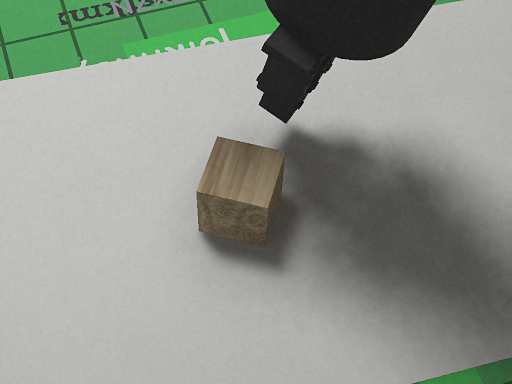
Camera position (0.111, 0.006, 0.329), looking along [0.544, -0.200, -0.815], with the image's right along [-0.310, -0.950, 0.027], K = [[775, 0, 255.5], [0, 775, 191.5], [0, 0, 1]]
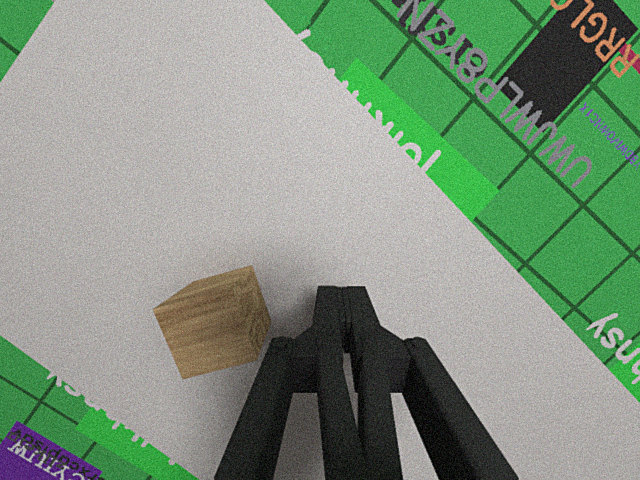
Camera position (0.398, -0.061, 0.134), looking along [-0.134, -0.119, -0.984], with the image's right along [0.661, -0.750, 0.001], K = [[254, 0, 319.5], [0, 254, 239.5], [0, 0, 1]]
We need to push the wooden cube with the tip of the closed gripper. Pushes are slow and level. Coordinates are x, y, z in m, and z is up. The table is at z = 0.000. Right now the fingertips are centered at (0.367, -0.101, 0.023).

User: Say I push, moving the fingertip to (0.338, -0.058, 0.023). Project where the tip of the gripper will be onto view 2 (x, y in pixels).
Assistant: (230, 288)

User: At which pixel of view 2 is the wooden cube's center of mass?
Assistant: (221, 316)

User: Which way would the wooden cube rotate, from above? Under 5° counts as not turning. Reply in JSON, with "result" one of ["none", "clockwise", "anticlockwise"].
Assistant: {"result": "anticlockwise"}

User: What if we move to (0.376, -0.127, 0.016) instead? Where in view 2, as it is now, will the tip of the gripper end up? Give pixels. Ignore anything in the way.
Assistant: (390, 315)
